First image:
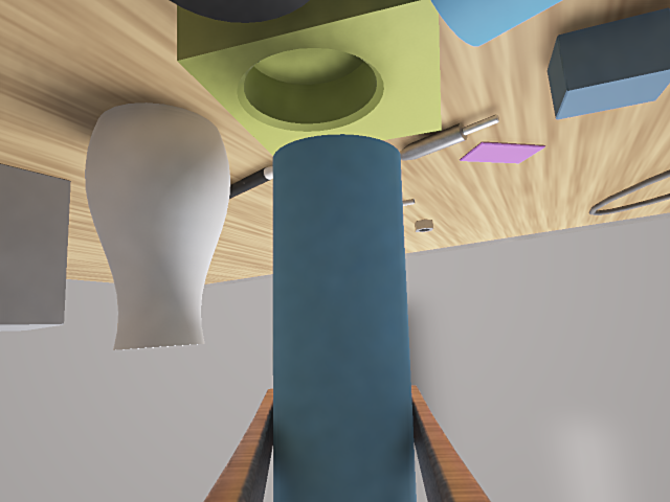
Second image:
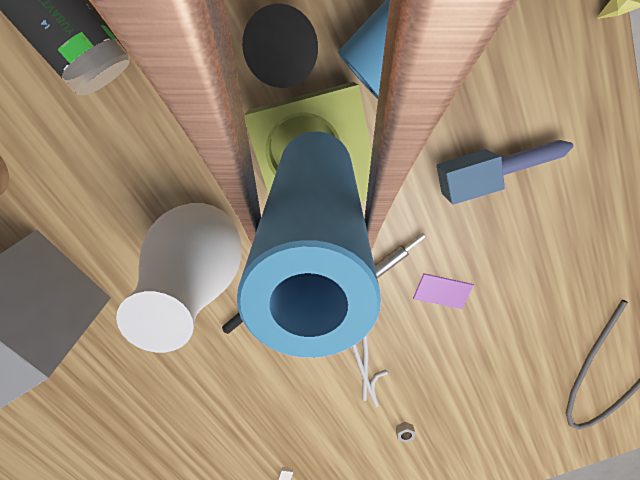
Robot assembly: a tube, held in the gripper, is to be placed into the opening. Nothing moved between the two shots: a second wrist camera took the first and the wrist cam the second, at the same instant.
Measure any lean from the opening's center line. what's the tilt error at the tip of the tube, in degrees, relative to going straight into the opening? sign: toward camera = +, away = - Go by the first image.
+2°

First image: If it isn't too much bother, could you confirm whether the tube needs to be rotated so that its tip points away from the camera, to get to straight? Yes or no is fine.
Yes

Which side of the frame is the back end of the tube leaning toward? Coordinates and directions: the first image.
Left

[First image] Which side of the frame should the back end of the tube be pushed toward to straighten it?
Right

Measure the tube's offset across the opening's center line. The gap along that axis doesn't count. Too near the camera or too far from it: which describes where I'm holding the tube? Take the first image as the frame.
Too far from it.

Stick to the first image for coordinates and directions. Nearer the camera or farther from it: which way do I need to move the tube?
Nearer the camera.

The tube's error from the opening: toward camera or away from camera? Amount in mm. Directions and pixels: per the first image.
Away from camera, 4 mm.

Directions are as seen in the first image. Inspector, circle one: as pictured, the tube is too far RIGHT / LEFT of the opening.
Right

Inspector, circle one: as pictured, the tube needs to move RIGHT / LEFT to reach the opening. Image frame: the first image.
Left

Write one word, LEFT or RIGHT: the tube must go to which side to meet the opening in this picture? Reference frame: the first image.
LEFT
